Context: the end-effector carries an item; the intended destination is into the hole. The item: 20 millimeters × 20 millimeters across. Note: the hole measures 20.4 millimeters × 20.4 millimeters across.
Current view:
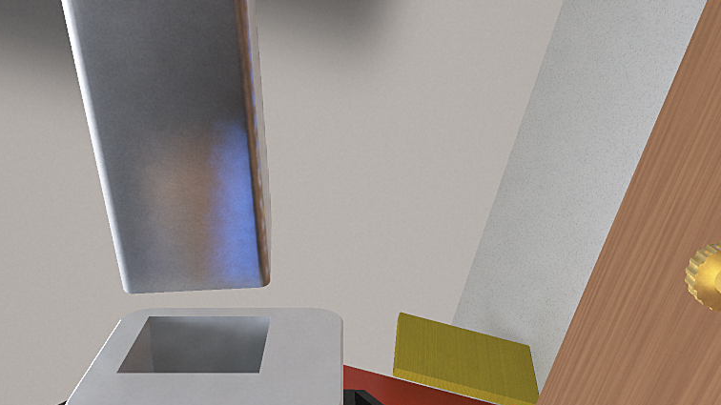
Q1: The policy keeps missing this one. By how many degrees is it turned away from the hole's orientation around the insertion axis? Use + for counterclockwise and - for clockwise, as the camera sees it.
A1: 3°
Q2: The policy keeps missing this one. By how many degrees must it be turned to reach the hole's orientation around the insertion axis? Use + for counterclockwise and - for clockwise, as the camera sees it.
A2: -3°
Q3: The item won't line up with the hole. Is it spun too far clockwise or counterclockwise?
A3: It's spun 3° too far counterclockwise.
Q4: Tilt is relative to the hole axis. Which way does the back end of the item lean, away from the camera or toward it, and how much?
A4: Toward the camera, 16 degrees.
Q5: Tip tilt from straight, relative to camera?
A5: 16° away from the camera.
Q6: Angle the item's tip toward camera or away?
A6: toward
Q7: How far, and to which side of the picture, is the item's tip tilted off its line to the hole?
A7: 4° to the right
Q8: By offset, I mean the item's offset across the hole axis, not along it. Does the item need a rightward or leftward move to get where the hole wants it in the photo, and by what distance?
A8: Leftward, 1.2 mm
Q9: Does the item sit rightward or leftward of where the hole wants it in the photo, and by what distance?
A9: Rightward, 1.2 mm
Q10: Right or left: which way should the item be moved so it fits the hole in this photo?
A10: left
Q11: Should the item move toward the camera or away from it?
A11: away
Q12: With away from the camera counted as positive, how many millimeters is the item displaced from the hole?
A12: -2.3 mm
